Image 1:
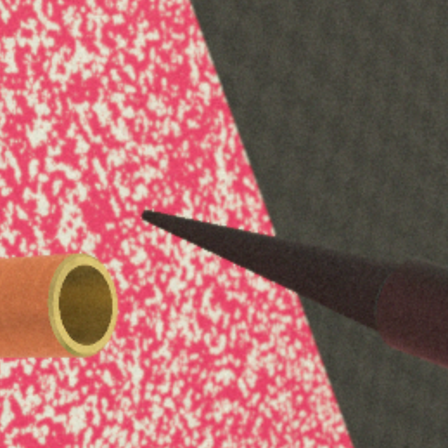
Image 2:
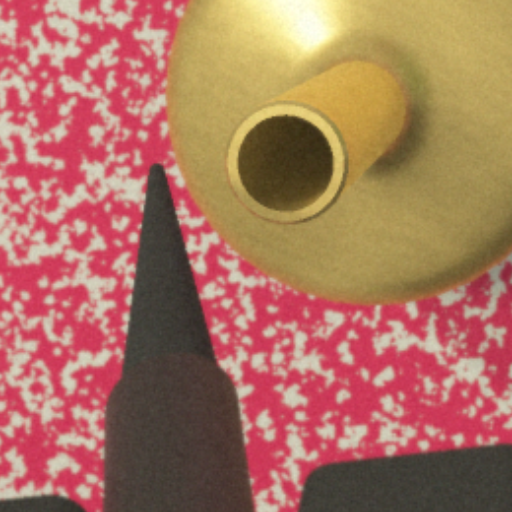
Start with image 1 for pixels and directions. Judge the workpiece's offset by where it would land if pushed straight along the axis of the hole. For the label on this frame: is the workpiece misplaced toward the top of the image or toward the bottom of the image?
Top
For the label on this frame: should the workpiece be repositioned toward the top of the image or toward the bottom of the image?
Bottom
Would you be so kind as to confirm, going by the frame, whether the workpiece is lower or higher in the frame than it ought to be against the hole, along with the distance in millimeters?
Higher, 9 mm
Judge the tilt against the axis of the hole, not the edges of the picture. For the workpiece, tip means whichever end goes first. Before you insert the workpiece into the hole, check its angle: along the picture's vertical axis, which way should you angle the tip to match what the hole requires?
Down
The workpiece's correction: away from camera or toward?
Toward the camera.
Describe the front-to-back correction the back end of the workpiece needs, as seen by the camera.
Leaning away from the camera
